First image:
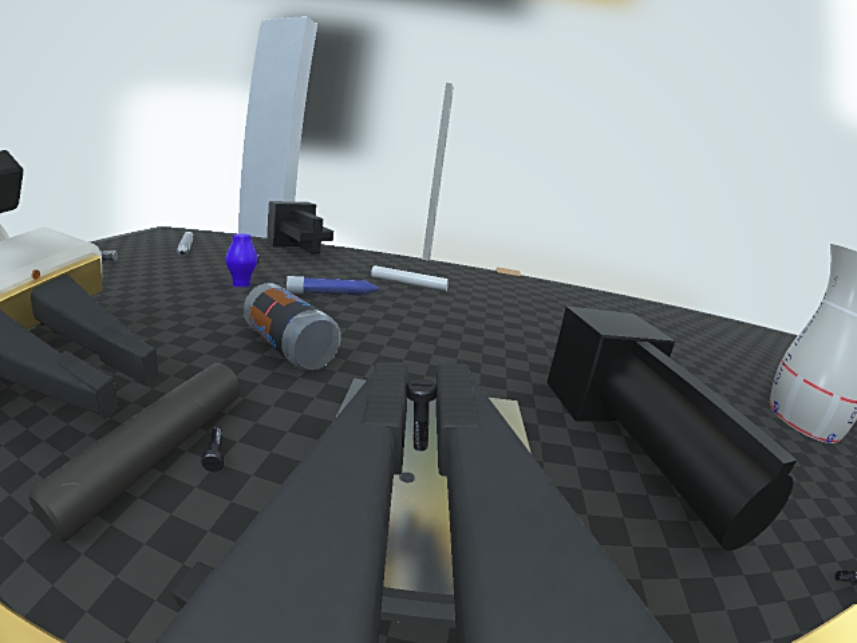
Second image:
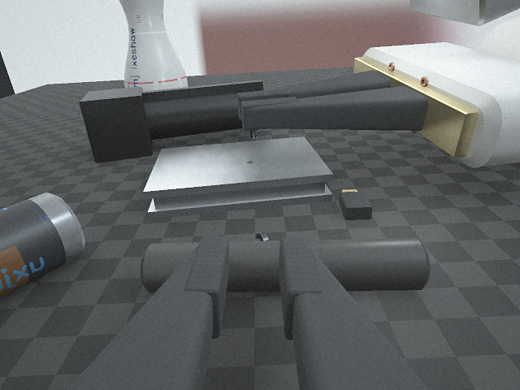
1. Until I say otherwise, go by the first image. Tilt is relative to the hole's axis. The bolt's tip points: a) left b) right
b
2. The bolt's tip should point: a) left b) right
a
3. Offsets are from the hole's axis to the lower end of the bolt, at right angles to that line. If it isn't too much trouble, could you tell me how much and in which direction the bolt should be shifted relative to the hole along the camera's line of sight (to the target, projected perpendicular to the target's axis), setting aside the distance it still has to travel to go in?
2.4 mm away from the camera
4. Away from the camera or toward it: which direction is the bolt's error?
Toward the camera.
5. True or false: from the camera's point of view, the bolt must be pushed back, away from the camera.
True
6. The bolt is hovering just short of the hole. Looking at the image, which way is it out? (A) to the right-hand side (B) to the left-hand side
A
